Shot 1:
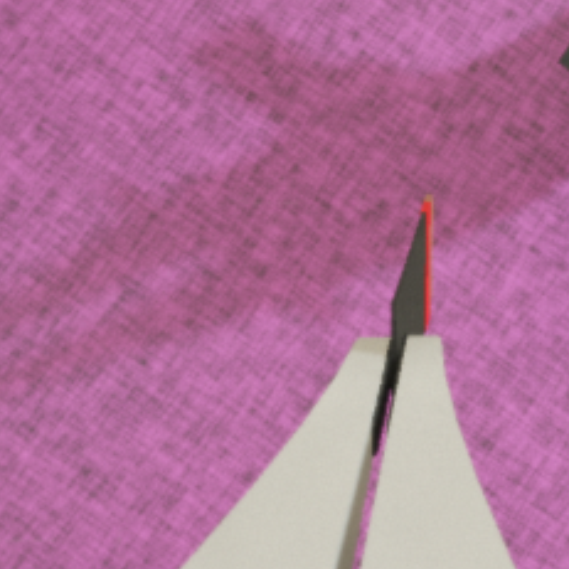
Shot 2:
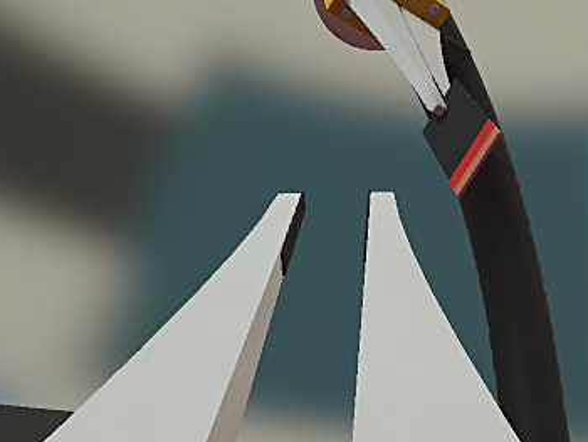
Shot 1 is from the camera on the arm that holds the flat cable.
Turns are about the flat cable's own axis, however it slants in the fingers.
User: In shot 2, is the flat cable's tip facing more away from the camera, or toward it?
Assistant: toward
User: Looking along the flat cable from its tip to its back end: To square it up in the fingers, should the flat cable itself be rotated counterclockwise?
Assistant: no
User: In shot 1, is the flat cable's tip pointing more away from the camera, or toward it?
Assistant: away
